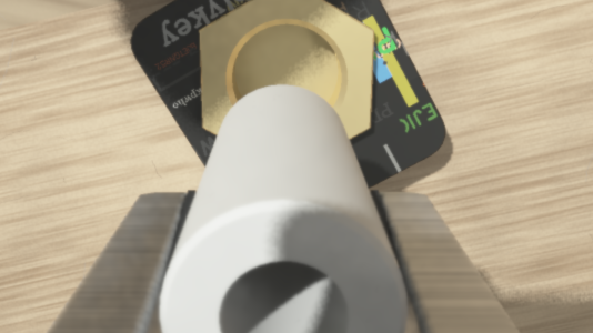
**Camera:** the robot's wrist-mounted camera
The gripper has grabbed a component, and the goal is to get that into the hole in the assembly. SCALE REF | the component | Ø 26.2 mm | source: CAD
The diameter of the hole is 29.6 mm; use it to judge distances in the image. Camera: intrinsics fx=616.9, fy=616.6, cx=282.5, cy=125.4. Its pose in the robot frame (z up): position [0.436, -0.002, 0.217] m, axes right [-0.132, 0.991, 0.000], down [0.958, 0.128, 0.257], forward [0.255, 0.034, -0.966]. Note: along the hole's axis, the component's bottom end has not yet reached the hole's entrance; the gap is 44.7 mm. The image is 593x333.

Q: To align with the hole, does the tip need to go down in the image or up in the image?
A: Up
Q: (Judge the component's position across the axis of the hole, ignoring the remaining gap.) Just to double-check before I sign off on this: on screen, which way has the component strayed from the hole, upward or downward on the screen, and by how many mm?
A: Downward, 6 mm
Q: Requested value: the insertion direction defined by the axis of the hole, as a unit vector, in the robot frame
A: [0.00, 0.00, -1.00]
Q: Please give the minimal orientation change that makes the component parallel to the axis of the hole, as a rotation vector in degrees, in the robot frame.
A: [0, 0, 0]
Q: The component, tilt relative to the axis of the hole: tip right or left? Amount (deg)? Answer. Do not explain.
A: 0°
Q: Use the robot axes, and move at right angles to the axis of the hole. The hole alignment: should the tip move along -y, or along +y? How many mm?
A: 0 mm
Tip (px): (282, 149)
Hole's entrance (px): (286, 80)
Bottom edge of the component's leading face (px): (282, 209)
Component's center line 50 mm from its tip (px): (283, 269)
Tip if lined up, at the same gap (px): (288, 122)
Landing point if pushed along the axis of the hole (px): (282, 100)
